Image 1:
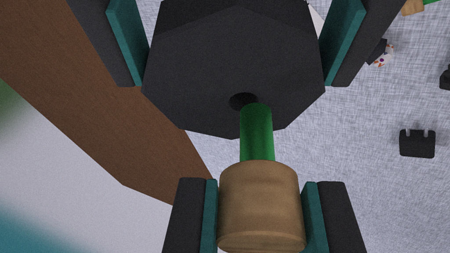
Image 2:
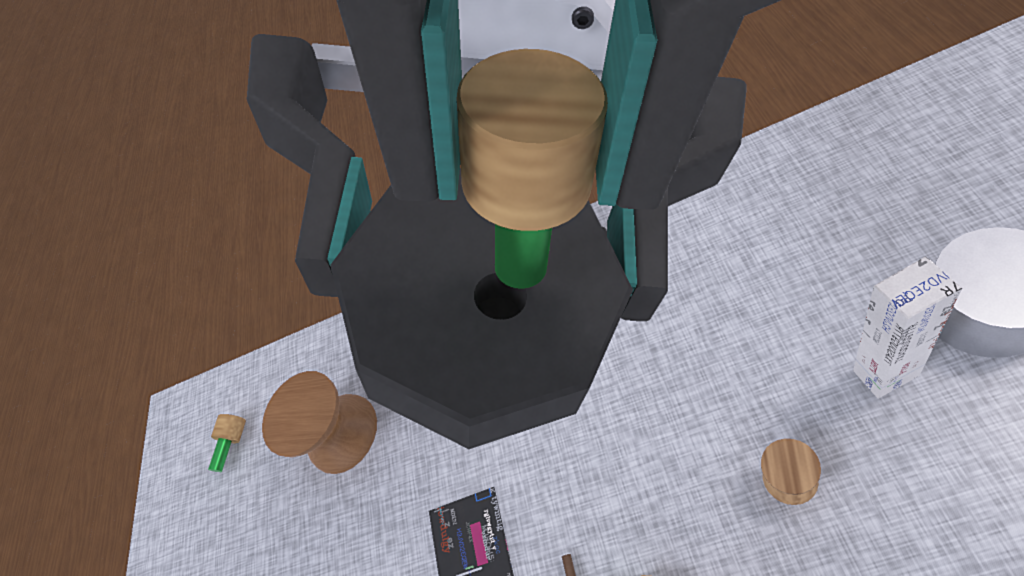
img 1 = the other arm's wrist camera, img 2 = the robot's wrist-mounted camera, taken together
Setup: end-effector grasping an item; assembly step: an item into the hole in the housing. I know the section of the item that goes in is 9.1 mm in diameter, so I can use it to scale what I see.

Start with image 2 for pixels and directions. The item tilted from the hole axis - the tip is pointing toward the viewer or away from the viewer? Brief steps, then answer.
If it were straight, the item would be seen about 31° from end-on
It's seen about 36° from end-on
Its tail end leans 36 - 31 = 5° away from the viewer, so its tip points toward the viewer
Final answer: toward

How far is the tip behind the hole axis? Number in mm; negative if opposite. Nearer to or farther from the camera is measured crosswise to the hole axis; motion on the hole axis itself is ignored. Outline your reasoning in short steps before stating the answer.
Image 2: tip at (520, 266), hole at (500, 295)
Image 1: tip at (255, 113), hole at (243, 102)
Let g be the gap along the axis, d the offset away from image 2's camera, and s the offset to the right in image 2
s ≈ 2.9 mm
In image 2 it looks 5.4 mm out along the axis: 0.47 g + 0.88 d - 0.02 s = 5.4
In image 1 it looks 3.4 mm out along the axis: 0.78 g - 0.62 d + 0.09 s = 3.4
Solving: g = 6.3 mm, d = 2.8 mm
Final answer: 2.8

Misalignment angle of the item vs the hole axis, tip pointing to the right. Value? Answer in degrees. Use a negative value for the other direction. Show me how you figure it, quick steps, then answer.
Tip at (520, 266)
30 mm back along its center line: (529, 136)
If it were straight, that would be at (538, 149)
The difference has a component of 10.9 px to the left
At about 7.53 px/mm, that's 10.9 / 7.53 = 1.4 mm
Its tail end leans asin(1.4 / 30) = 3° that way, so its tip points to the right
Final answer: 3
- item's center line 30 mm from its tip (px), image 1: (259, 214)
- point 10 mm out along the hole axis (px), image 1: (245, 128)
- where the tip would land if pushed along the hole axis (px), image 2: (518, 284)
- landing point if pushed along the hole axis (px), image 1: (254, 96)
